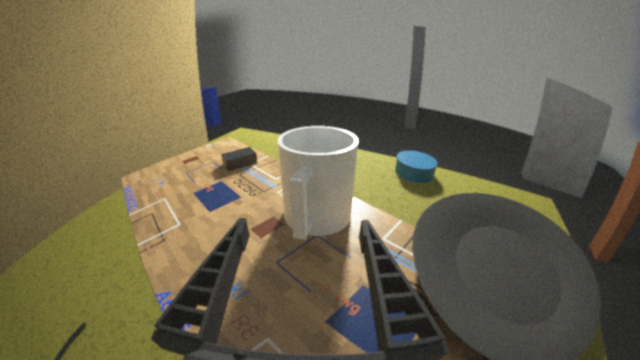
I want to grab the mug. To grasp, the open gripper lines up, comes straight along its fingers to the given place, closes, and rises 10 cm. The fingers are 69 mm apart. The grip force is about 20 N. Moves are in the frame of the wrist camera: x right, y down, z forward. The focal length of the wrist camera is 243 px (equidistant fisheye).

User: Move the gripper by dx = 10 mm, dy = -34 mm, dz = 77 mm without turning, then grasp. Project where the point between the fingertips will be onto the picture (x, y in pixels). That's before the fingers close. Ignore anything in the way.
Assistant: (319, 175)

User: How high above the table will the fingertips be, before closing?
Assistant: 74 mm

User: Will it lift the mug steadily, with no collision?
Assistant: Yes

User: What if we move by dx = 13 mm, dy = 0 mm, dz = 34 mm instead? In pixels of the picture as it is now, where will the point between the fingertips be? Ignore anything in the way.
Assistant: (323, 219)

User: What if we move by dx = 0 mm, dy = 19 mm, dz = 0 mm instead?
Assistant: (303, 258)
